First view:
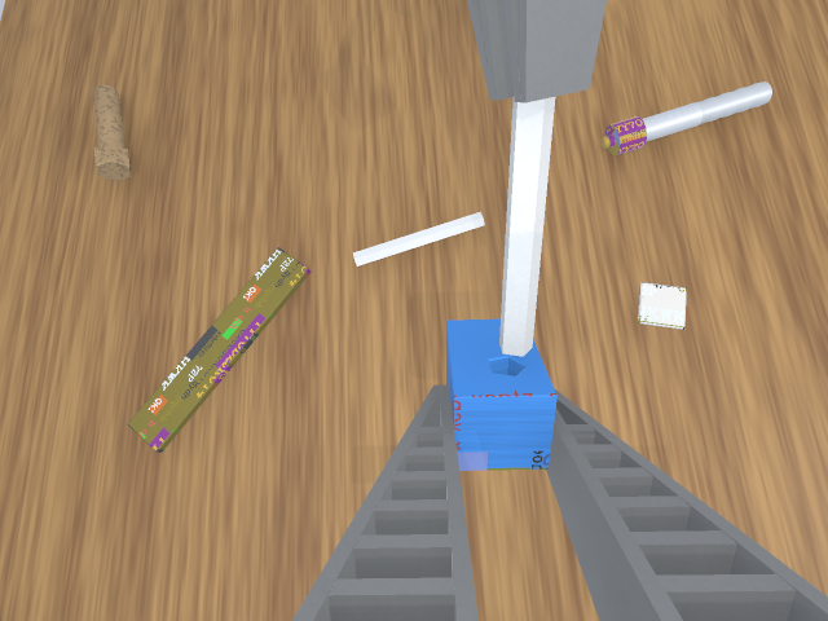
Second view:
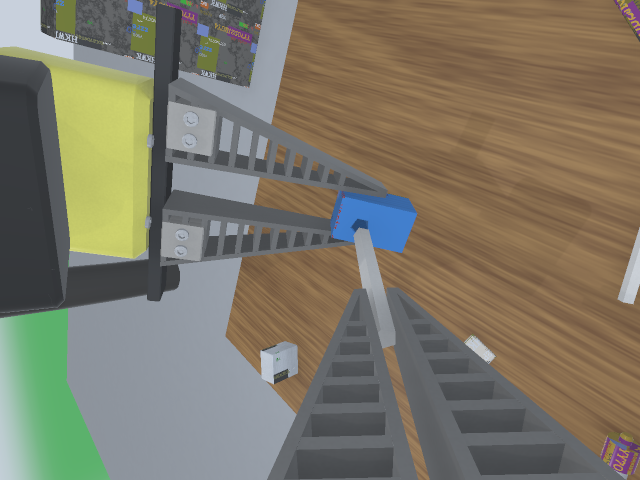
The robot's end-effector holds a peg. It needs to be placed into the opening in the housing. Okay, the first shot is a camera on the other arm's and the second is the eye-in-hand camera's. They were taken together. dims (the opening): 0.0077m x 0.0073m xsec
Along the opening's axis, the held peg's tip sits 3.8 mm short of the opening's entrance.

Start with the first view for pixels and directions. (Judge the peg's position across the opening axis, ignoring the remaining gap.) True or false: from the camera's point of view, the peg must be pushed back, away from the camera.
False

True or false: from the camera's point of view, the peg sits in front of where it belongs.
False

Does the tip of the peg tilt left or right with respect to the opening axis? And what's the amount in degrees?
0°

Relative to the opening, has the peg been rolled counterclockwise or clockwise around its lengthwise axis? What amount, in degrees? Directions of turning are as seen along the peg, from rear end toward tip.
0°

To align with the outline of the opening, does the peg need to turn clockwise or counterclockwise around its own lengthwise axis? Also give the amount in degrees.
0°

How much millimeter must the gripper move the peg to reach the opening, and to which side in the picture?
1.6 mm to the left

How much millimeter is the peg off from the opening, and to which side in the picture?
1.6 mm to the right
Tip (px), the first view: (514, 348)
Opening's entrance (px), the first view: (505, 365)
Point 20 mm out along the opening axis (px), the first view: (511, 279)
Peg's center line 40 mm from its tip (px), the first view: (529, 151)
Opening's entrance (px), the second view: (360, 226)
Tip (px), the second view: (361, 234)
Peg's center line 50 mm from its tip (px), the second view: (377, 304)
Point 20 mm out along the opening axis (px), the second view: (365, 248)
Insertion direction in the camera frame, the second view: [0.00, -0.47, 0.88]
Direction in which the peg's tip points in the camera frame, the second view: [0.00, -0.47, 0.88]
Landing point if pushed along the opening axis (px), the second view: (361, 230)
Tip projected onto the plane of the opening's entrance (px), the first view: (513, 363)
